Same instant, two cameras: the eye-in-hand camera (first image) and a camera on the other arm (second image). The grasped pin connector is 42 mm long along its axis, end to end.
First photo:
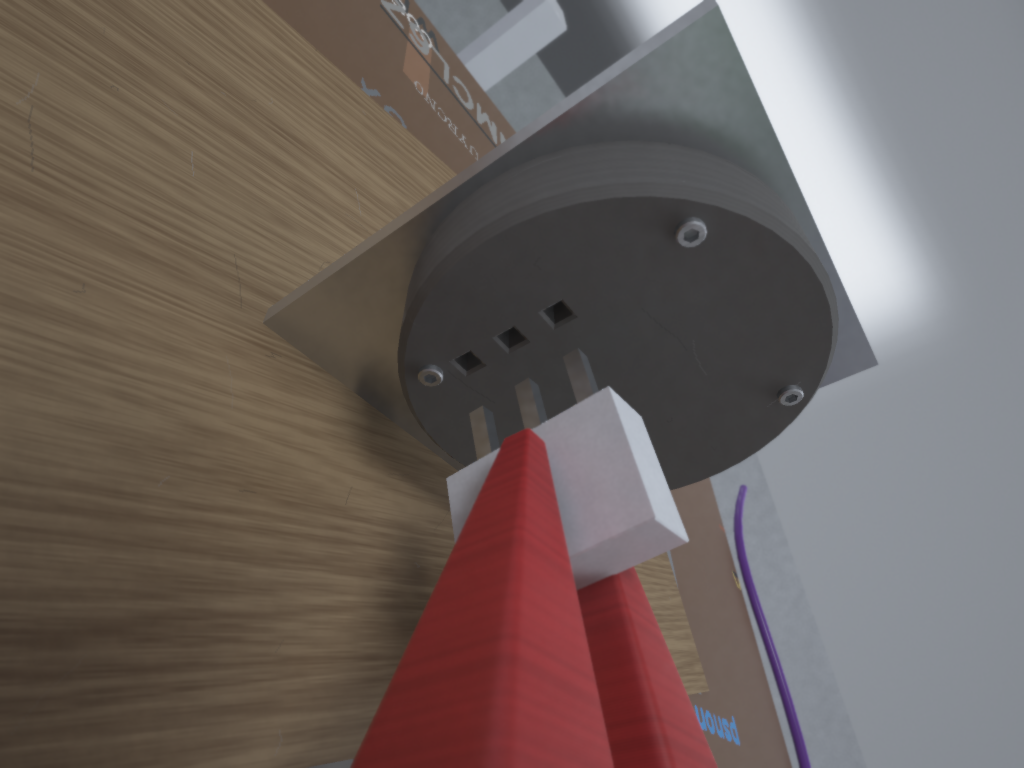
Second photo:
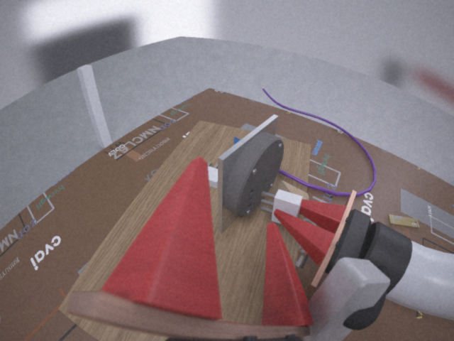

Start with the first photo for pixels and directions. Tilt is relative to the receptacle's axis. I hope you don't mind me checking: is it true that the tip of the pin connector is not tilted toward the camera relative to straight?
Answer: No

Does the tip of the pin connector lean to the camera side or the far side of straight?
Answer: It leans to the camera side, by 4°.

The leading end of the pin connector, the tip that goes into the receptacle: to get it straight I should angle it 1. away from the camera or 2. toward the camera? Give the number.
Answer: 1

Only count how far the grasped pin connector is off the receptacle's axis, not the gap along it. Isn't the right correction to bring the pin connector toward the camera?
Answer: Yes

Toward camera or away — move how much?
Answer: 3 mm toward the camera.

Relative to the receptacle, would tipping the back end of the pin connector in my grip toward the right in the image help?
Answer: No

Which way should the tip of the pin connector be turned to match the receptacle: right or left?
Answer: Right

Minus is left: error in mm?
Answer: 3 mm

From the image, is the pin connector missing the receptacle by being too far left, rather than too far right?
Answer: No

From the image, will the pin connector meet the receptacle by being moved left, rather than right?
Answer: Yes
